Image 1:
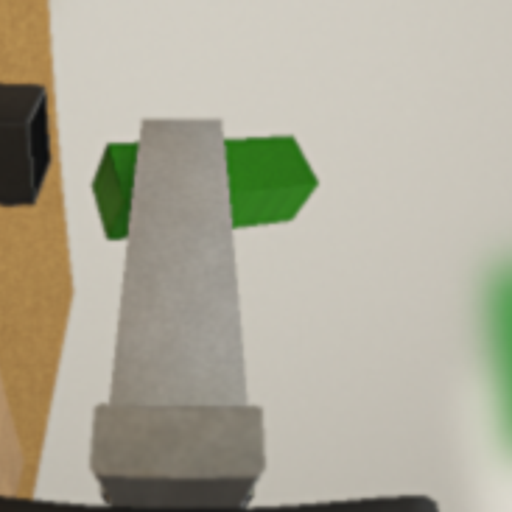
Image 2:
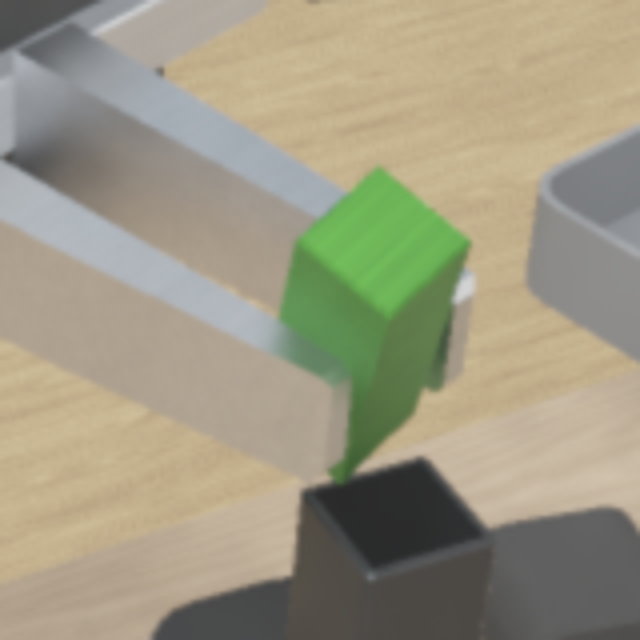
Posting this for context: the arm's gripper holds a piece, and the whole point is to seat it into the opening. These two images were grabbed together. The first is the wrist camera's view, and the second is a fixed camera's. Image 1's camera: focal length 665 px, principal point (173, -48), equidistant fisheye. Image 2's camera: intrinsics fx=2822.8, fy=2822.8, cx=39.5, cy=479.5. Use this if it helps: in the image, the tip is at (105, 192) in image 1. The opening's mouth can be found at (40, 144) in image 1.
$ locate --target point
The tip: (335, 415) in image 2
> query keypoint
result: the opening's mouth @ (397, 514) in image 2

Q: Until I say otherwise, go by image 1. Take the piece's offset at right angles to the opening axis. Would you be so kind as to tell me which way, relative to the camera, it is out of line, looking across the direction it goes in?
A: Toward the camera
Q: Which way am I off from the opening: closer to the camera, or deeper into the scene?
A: Closer to the camera.
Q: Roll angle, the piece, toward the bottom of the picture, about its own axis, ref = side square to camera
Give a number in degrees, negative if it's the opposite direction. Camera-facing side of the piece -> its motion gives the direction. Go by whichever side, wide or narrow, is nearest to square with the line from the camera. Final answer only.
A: -35
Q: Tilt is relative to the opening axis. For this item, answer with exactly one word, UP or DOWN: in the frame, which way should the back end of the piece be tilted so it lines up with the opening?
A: DOWN
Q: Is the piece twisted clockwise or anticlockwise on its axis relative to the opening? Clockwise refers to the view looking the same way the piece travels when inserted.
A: anticlockwise
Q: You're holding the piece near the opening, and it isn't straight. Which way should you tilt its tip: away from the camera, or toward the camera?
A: away
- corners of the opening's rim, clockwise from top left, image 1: (45, 91), (50, 159), (35, 199), (28, 125)
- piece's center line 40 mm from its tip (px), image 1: (269, 180)
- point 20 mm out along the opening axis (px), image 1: (133, 147)
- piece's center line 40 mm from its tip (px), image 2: (376, 268)
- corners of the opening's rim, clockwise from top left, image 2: (311, 492), (421, 461), (485, 536), (372, 569)
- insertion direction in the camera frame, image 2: [-0.02, 0.77, 0.64]
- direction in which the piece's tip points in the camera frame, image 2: [-0.03, 0.42, 0.91]
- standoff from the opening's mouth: 14.5 mm
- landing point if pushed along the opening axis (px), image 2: (326, 498)
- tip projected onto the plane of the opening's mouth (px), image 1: (36, 189)
